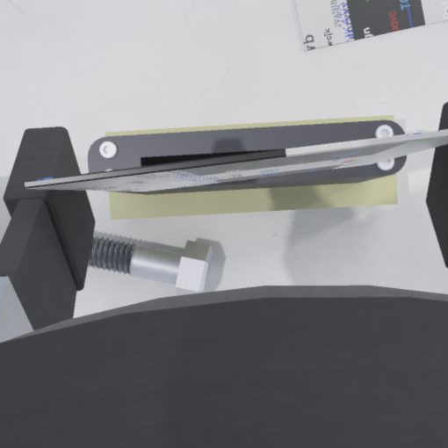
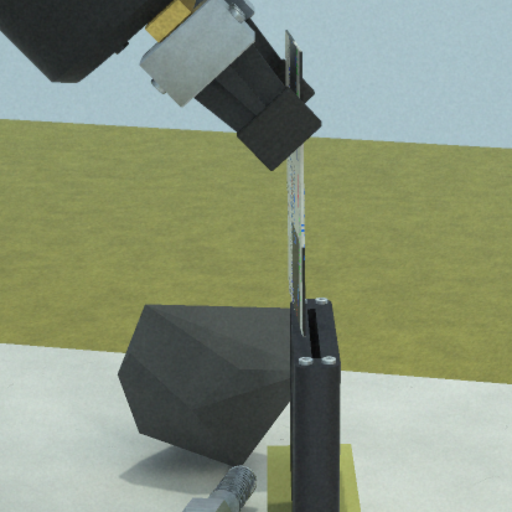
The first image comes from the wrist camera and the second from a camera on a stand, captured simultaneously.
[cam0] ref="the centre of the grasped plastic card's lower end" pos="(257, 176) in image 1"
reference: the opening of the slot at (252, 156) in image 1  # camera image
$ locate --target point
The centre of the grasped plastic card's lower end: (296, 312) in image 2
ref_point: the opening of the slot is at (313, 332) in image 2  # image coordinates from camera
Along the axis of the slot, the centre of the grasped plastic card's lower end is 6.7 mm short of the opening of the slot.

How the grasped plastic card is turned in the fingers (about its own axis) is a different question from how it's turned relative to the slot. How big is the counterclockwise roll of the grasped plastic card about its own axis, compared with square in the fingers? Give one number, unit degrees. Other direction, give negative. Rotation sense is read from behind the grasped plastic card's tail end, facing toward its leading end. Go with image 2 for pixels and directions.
3

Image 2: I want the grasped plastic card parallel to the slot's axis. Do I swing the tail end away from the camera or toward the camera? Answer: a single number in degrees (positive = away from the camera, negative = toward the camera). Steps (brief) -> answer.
If it were straight, the grasped plastic card would be seen about 75° from end-on
It's seen about 74° from end-on
Its tail end leans 75 - 74 = 1° toward the camera, so its leading end points away from the camera
Answer: 1

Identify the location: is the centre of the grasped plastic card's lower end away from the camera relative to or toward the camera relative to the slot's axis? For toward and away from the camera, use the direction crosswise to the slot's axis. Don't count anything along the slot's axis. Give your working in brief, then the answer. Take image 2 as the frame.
Leading end at (296, 312), slot at (313, 332)
Gap along the axis ≈ 6.7 mm
Pushed straight in, it lands at (296, 333)
Its miss has a component of 1.1 px toward the camera
Scale that way ≈ 0.88 px/mm
Offset = 1.1 / 0.88 = 1.2 mm
Answer: Toward

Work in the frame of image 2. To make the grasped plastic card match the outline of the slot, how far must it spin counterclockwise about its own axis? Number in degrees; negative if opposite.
-4

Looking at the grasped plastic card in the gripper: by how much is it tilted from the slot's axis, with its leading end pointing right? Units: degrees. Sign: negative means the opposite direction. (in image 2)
1
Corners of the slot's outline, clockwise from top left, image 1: (140, 157), (364, 144), (365, 155), (140, 168)
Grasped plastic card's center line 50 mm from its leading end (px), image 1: (257, 168)
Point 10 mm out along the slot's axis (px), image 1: (251, 153)
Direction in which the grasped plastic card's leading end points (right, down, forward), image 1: [0.02, -0.06, 1.00]
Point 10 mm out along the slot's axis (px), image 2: (313, 301)
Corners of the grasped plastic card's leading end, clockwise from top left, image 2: (289, 291), (291, 291), (305, 336), (302, 336)
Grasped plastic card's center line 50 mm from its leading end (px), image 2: (294, 156)
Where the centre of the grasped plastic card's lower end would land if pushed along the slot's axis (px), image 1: (257, 177)
